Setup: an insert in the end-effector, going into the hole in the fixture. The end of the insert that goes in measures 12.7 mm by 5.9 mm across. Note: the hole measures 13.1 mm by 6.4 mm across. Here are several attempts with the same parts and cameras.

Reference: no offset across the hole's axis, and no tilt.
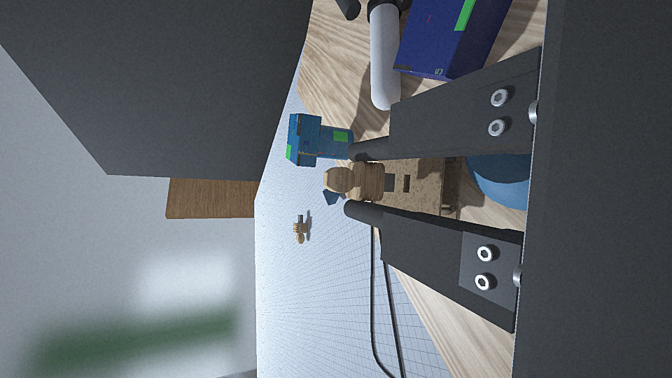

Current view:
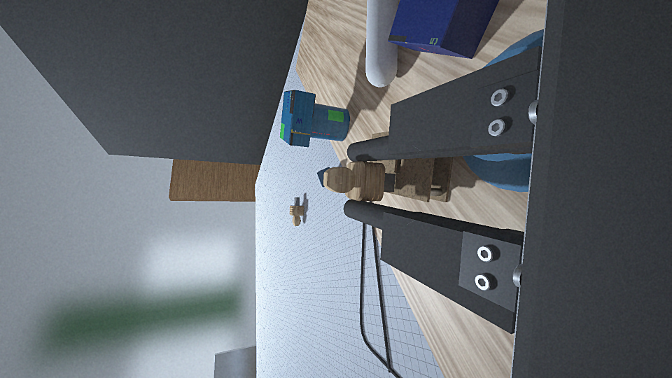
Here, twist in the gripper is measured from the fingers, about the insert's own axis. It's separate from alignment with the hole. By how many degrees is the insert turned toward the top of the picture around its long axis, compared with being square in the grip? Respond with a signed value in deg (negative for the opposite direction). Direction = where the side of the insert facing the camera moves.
-1

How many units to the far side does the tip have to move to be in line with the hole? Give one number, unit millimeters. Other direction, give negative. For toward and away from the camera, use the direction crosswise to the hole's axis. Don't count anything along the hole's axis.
-0.9

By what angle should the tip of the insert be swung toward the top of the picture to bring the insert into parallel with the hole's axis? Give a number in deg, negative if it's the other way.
0

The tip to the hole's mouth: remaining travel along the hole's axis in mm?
2.7 mm

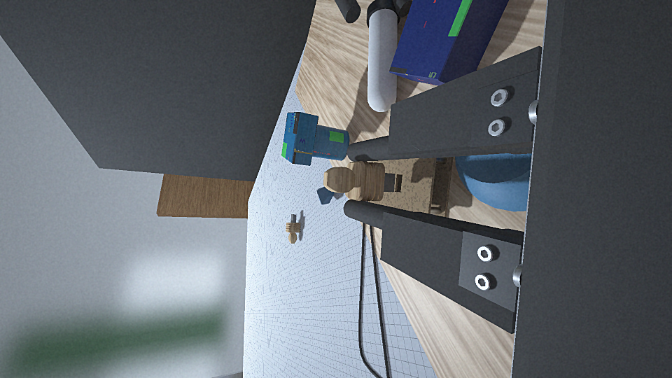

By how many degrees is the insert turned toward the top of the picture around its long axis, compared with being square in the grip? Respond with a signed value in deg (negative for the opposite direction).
0

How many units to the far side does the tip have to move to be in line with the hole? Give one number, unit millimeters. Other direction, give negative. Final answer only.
5.4

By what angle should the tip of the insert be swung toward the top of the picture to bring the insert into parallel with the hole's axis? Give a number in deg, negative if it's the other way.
-3

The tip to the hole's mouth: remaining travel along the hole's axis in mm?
10.3 mm

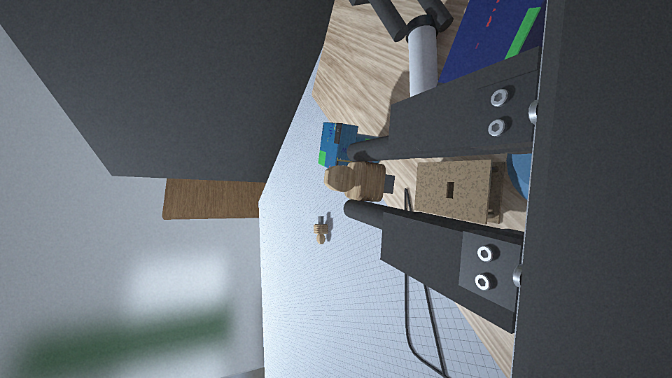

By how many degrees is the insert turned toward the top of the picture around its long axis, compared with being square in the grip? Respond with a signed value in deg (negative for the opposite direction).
0

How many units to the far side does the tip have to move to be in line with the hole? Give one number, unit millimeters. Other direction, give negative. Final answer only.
-1.0

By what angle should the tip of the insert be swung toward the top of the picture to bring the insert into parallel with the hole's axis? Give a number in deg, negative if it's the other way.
3

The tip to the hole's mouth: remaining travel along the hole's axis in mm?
58.1 mm

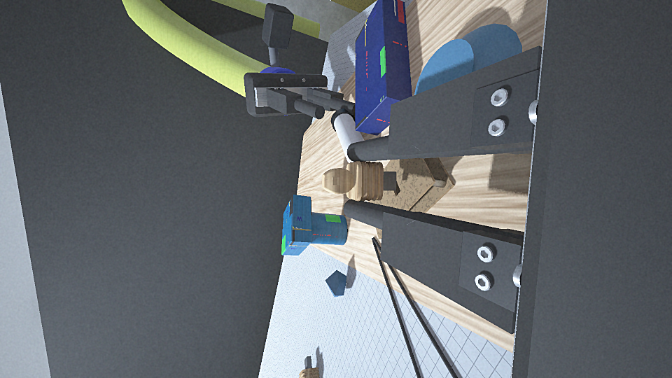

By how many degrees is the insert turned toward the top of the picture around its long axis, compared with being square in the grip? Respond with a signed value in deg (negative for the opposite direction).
0

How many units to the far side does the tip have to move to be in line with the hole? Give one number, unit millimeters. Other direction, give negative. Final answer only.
7.7

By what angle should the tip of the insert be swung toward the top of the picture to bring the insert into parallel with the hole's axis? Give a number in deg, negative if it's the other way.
-8

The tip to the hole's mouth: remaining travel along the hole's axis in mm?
7.1 mm

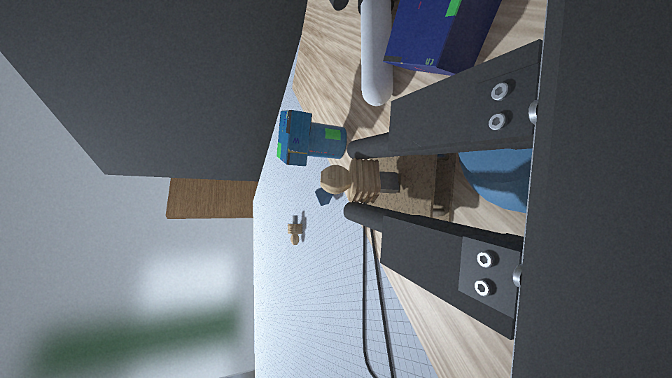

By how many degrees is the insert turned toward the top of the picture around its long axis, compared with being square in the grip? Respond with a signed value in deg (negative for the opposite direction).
28

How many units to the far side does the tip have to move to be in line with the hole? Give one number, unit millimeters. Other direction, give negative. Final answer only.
2.9

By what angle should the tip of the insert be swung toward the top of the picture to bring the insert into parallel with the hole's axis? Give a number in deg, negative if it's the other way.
0

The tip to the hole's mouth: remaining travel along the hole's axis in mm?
3.0 mm

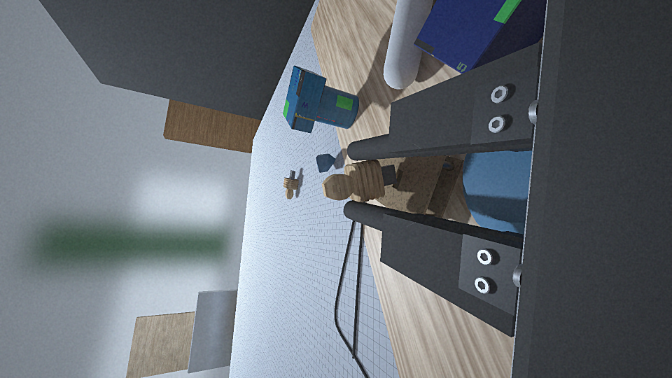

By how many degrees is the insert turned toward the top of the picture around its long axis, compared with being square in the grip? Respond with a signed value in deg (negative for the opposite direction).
-1

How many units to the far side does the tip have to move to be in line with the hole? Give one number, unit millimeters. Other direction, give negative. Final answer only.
-2.3

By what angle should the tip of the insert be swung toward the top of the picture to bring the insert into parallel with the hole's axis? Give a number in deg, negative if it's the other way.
-20

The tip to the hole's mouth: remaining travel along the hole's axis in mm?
2.5 mm

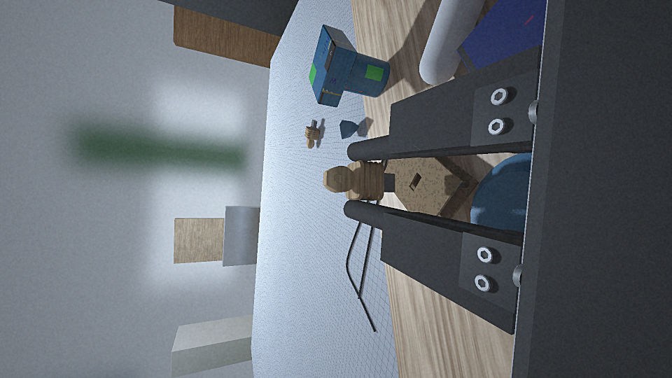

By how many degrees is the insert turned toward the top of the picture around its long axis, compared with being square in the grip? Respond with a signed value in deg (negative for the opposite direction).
7

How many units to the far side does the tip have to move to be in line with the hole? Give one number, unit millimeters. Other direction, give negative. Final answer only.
2.6

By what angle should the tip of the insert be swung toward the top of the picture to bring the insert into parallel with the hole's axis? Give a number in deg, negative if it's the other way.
0

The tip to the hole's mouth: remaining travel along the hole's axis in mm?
22.1 mm
